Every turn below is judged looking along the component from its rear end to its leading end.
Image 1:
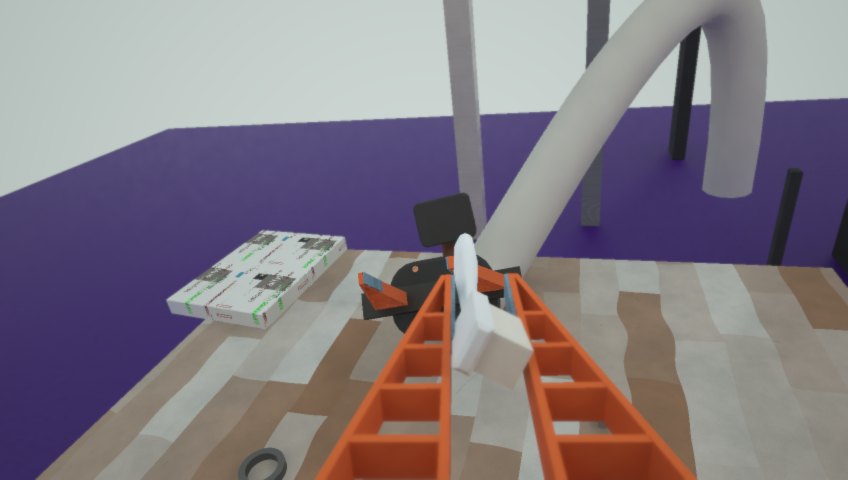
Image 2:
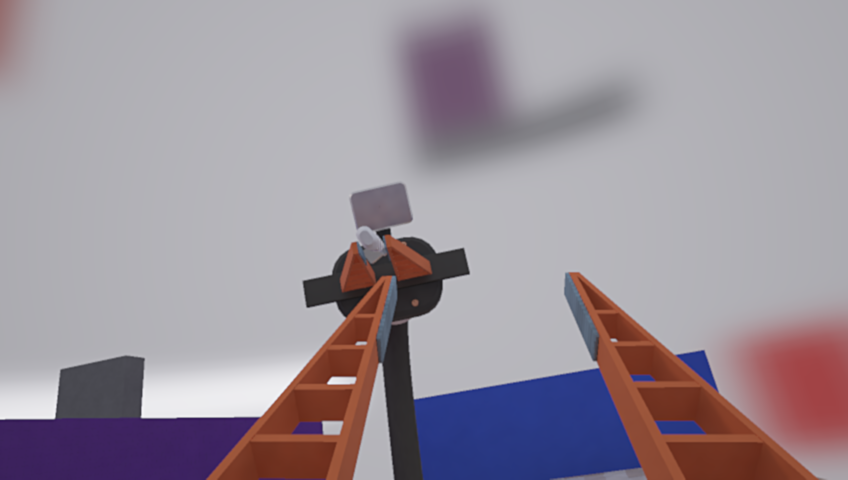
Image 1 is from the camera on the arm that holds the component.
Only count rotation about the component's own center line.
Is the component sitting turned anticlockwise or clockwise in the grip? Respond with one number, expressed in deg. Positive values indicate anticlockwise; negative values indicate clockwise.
-28

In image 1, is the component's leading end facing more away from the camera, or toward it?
away

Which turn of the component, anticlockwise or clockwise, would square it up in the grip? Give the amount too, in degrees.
28° anticlockwise

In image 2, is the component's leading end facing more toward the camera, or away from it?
toward
